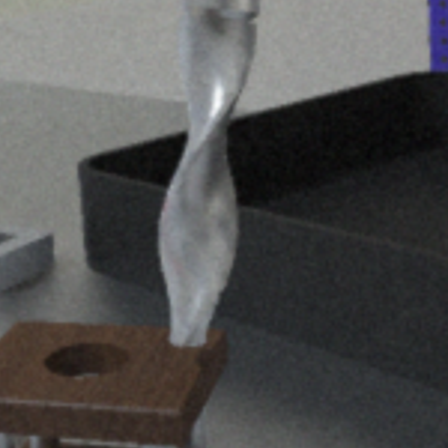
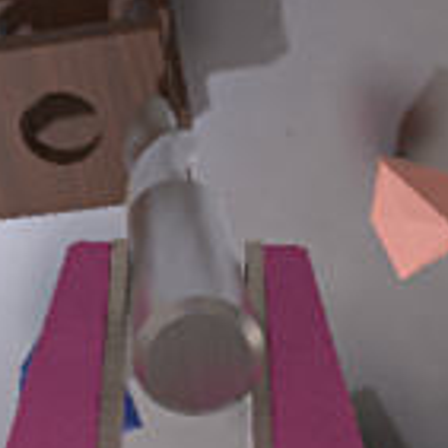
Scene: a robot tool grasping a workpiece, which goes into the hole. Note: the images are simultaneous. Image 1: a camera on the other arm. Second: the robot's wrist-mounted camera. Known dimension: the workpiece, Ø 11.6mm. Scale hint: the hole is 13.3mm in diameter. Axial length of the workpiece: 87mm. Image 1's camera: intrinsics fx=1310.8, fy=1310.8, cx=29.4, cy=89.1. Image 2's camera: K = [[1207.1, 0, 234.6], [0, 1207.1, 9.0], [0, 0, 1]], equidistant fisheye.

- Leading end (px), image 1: (188, 339)
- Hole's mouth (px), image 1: (86, 359)
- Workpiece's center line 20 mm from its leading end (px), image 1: (201, 205)
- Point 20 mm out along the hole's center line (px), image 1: (75, 234)
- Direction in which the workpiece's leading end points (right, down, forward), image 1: [-0.10, 1.00, 0.00]
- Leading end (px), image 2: (160, 128)
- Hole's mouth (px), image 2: (60, 128)
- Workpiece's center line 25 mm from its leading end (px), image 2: (167, 171)
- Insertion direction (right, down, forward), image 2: [-0.03, -0.38, 0.92]
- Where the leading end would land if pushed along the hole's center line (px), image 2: (161, 116)
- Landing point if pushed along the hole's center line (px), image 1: (190, 365)

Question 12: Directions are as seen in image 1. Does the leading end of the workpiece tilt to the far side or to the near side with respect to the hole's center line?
Near side

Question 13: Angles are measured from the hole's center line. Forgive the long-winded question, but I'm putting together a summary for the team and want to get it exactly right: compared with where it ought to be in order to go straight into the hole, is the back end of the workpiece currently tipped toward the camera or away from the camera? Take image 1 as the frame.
Away

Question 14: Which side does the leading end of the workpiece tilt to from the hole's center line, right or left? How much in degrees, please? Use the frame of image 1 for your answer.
10° left

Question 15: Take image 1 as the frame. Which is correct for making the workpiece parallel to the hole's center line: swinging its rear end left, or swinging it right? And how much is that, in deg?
10° left

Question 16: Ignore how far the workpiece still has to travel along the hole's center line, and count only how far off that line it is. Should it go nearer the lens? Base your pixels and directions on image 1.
No

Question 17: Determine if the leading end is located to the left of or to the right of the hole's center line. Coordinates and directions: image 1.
Right
